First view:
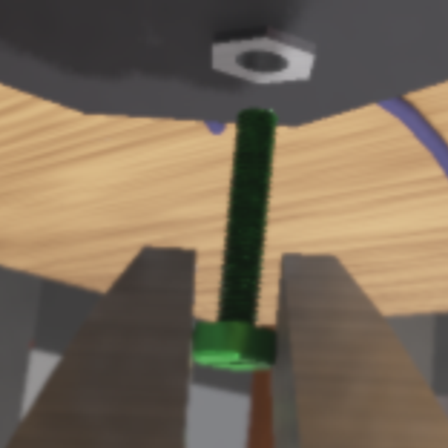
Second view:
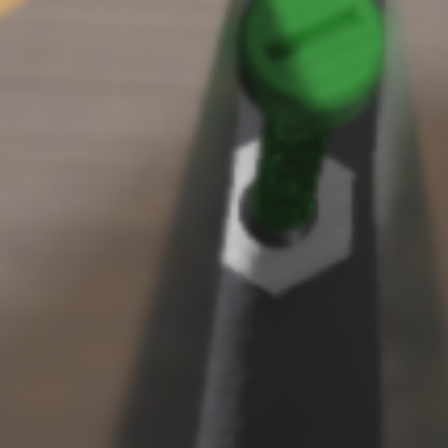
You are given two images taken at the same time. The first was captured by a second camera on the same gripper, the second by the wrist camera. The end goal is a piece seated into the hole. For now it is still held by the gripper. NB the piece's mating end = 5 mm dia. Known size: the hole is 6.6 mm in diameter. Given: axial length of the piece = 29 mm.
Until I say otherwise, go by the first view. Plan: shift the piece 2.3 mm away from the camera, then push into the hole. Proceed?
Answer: Yes. It's already straight, so go ahead.
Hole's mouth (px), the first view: (262, 61)
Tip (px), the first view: (257, 115)
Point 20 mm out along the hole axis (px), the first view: (245, 220)
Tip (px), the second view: (282, 202)
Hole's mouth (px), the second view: (278, 209)
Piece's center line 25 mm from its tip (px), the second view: (308, 63)
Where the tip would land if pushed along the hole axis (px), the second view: (275, 236)
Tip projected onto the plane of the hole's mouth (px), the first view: (263, 54)
